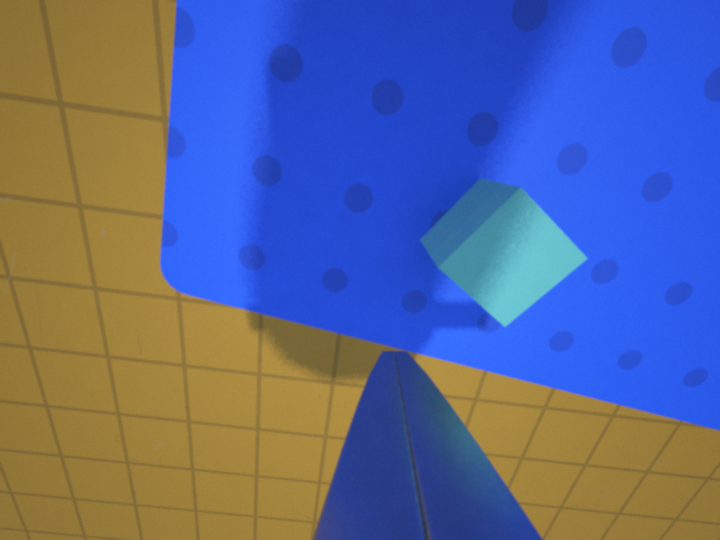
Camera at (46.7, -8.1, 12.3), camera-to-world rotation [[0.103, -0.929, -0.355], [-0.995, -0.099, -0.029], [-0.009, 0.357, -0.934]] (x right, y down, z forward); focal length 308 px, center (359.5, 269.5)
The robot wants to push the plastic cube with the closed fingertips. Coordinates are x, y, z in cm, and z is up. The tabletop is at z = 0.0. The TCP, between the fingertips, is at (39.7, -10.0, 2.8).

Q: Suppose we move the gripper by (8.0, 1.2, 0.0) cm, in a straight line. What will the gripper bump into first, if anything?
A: Nothing

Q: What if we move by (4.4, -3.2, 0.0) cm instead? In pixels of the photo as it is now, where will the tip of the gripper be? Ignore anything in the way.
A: (511, 255)

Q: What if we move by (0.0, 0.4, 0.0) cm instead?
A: (382, 359)

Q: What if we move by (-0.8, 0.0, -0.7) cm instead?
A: (389, 366)

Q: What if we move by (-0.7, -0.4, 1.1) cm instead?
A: (405, 399)

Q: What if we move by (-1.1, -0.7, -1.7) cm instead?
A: (402, 357)
